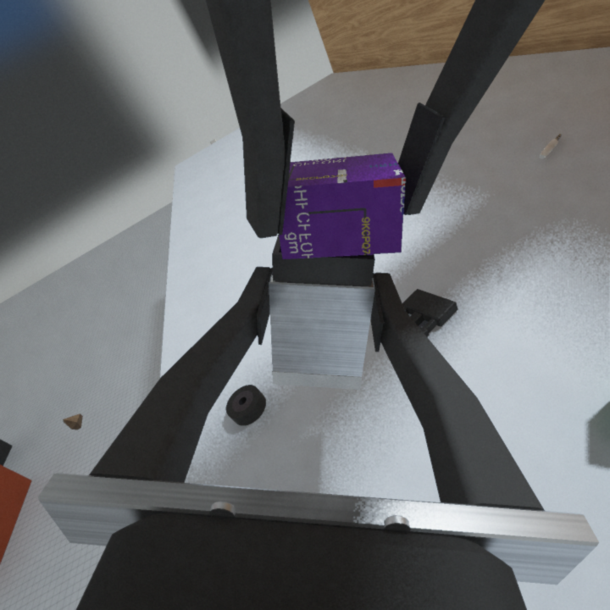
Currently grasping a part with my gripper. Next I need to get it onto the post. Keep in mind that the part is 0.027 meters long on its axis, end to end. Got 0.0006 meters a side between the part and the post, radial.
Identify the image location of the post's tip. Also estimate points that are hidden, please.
x=324, y=239
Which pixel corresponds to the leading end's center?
x=340, y=236
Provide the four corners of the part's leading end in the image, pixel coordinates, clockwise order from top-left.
x=292, y=223, x=390, y=216, x=401, y=253, x=282, y=259
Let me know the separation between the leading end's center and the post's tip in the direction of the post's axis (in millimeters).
3 mm
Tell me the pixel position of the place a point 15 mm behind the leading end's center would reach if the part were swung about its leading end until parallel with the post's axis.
x=343, y=201
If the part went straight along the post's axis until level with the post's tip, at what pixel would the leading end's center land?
x=340, y=243
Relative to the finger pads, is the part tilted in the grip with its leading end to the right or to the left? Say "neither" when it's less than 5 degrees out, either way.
right
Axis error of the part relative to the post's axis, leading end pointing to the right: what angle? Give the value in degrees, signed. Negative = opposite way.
+7
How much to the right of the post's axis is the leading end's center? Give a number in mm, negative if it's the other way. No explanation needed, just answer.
+7
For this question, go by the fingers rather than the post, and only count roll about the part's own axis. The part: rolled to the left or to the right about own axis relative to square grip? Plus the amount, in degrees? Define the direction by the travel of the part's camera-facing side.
left, 31 degrees
